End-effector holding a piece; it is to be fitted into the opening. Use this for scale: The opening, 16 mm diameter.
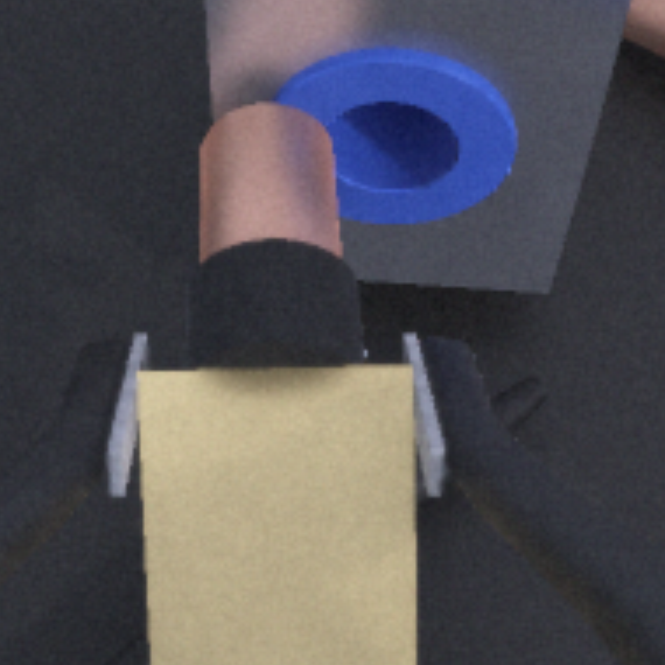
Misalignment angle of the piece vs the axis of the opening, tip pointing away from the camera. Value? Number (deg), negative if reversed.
4
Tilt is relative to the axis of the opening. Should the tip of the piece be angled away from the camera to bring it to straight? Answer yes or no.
no
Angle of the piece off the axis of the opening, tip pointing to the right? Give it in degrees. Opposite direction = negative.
-6
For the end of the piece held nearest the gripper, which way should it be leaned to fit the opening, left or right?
left
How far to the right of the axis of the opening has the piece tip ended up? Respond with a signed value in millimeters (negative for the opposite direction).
-14.5
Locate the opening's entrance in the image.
(389, 149)
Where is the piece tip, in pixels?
(267, 148)
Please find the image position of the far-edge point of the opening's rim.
(384, 191)
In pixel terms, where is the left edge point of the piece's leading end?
(204, 149)
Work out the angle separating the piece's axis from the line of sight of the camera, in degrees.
45
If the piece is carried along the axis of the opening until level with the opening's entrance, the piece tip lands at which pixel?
(267, 141)
